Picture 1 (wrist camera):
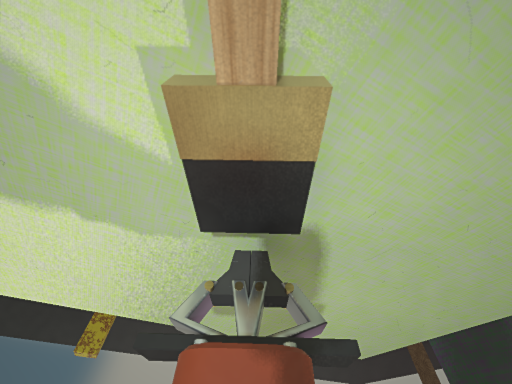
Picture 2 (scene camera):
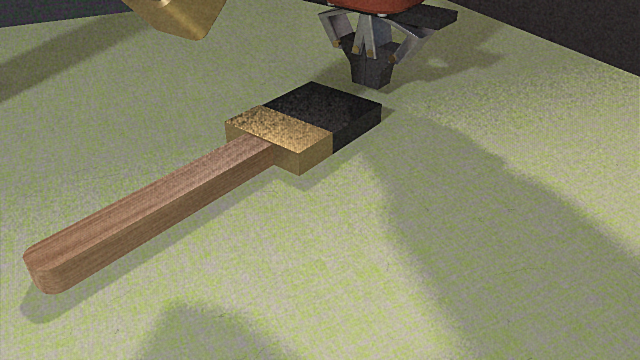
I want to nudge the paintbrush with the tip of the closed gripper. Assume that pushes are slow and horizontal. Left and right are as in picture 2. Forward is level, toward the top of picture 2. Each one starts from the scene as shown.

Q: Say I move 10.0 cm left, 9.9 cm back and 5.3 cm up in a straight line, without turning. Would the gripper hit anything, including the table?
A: No

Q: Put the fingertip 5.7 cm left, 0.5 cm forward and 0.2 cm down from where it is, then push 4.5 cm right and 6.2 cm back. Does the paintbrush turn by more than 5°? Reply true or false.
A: true

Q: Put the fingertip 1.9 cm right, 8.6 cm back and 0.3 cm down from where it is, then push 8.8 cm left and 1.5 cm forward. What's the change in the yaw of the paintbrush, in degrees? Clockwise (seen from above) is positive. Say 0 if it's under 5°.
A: -11

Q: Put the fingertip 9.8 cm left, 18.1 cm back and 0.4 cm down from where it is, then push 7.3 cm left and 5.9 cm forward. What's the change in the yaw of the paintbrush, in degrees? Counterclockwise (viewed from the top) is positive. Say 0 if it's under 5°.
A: -31

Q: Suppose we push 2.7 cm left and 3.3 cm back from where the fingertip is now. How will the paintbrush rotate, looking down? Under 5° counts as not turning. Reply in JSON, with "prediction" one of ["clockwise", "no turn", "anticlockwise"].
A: {"prediction": "no turn"}

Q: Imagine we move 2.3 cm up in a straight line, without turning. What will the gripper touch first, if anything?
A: Nothing

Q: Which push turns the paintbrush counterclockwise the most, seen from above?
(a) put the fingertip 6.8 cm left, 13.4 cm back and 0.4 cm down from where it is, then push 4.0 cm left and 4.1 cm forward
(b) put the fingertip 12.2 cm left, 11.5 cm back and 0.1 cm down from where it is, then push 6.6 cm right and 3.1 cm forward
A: (b)

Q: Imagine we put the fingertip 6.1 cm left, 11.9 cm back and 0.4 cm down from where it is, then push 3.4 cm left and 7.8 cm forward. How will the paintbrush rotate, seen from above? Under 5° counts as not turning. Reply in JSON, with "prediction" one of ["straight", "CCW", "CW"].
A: {"prediction": "CW"}

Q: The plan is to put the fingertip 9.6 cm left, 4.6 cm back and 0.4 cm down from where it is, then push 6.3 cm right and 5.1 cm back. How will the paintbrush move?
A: It slides, and turns clockwise by about 20° (seen from above).

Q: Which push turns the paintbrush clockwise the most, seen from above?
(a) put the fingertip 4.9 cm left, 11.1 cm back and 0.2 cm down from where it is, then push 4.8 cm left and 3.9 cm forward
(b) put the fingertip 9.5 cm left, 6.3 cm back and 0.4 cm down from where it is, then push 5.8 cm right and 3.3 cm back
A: (a)
